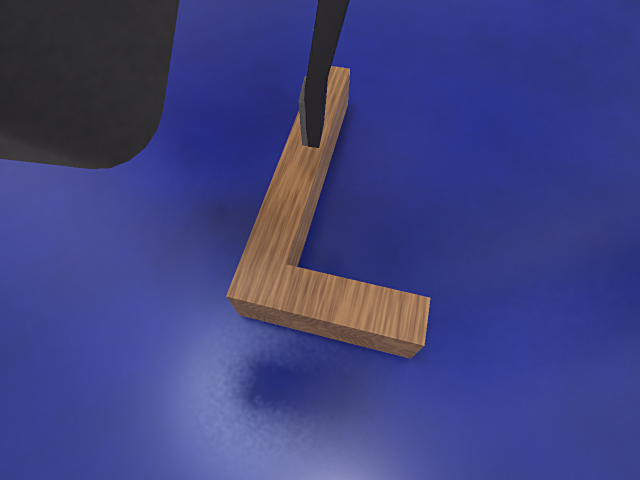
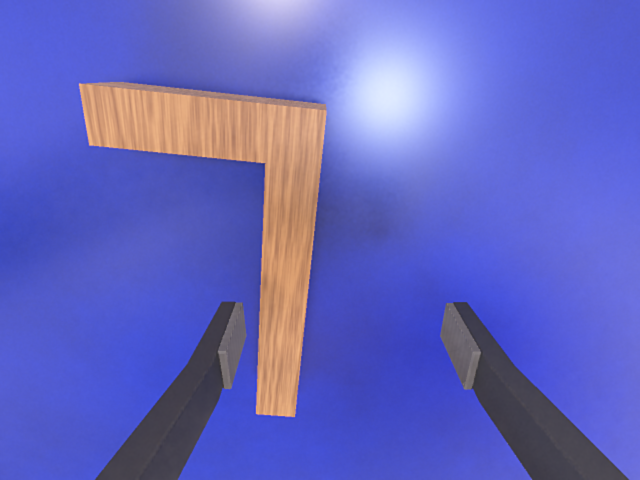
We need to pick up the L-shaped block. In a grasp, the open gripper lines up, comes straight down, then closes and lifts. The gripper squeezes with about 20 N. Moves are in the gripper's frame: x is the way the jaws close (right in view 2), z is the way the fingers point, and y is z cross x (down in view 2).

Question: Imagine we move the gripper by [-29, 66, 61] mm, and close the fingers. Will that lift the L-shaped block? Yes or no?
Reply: Yes

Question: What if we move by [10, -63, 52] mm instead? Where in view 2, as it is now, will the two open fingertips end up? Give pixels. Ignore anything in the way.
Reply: [282, 103] and [449, 103]

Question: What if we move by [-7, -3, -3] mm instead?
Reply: [220, 318] and [425, 319]

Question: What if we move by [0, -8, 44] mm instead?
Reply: [262, 241] and [414, 241]

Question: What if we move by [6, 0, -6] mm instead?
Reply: [260, 329] and [466, 330]

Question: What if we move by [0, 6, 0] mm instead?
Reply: [246, 332] and [439, 333]

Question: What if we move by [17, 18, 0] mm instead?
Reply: [297, 361] and [482, 362]

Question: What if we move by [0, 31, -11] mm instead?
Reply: [246, 411] and [438, 412]

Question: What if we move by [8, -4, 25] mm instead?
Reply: [277, 271] and [445, 271]
